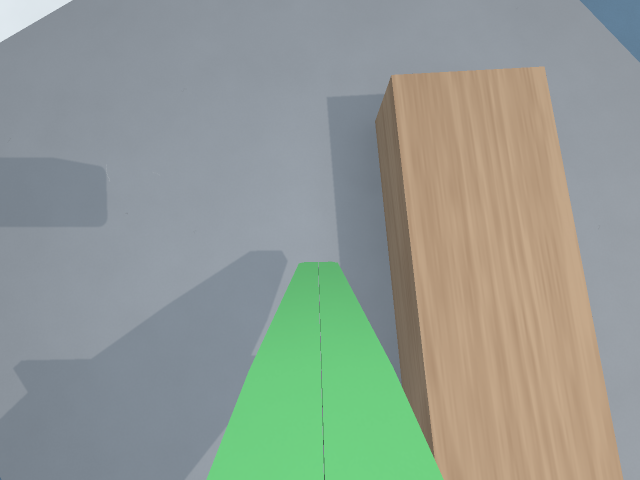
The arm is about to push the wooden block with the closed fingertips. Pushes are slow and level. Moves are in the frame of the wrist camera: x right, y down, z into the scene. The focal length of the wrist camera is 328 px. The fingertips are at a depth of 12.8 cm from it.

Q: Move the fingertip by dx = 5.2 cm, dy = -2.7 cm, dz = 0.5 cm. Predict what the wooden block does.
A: It slides, and turns clockwise by about 20° (seen from above).
